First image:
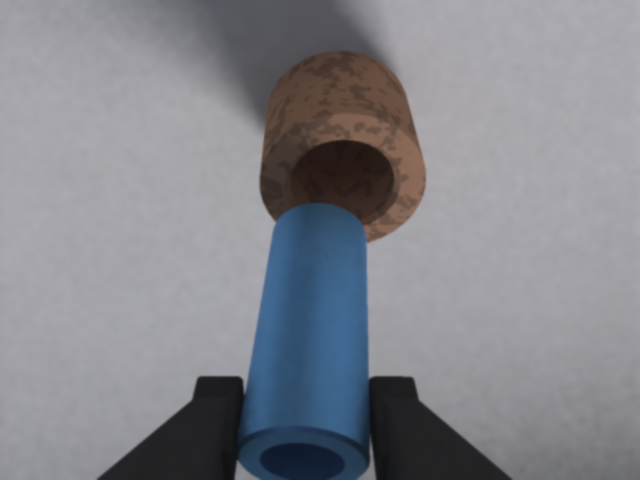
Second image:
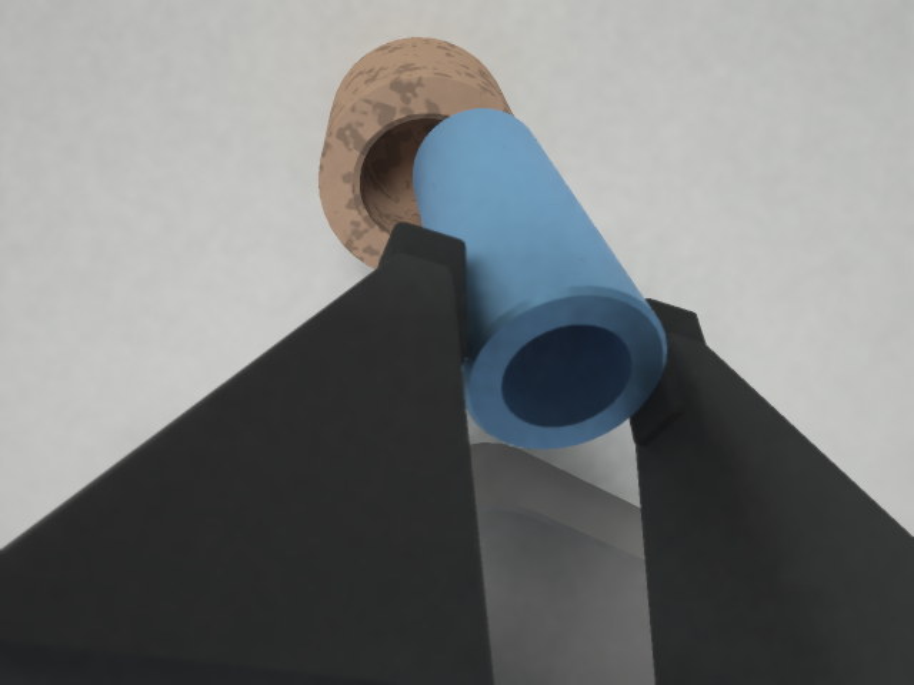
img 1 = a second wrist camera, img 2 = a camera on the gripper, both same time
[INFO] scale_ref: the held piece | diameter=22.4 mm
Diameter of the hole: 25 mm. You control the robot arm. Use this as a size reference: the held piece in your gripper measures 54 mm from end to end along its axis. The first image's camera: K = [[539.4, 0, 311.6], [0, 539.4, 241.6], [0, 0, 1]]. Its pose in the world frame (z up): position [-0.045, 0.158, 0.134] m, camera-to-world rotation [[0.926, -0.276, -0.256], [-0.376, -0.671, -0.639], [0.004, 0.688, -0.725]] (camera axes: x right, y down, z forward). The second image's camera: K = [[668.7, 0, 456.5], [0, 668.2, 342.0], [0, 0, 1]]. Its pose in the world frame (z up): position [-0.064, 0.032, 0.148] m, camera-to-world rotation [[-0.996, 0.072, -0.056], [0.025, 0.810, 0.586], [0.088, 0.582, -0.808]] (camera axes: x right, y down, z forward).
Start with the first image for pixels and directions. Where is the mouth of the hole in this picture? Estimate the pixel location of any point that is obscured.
[342, 187]
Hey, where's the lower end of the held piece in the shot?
[319, 239]
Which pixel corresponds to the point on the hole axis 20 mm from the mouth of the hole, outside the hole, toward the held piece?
[346, 245]
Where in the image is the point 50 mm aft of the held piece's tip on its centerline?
[303, 439]
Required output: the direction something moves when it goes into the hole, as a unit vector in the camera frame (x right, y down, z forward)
[0.00, -0.69, 0.73]
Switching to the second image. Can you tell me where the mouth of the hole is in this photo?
[427, 188]
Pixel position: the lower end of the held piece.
[478, 174]
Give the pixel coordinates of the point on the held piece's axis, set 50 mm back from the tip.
[556, 355]
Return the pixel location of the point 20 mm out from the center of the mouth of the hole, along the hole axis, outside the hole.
[434, 237]
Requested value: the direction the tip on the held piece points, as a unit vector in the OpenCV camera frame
[-0.15, -0.60, 0.79]
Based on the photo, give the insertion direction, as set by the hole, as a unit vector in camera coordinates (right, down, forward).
[-0.09, -0.58, 0.81]
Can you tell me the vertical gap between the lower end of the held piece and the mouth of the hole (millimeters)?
9.2 mm
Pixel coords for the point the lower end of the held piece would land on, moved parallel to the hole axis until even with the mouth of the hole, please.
[472, 155]
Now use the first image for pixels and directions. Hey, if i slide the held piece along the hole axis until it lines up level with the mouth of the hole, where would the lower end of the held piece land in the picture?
[318, 214]
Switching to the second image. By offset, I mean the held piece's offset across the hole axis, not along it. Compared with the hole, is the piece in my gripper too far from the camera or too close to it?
It's too close to the camera.
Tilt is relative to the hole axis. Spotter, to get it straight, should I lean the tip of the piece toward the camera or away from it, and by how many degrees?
Away from the camera, 2°
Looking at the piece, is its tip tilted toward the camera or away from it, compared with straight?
toward
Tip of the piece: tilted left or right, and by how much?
Left by 3°
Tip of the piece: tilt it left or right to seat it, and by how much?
Right by 3°
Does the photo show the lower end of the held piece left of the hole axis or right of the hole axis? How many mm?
right, 9.3 mm
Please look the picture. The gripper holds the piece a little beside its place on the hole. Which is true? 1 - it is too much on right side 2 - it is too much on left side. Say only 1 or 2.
1
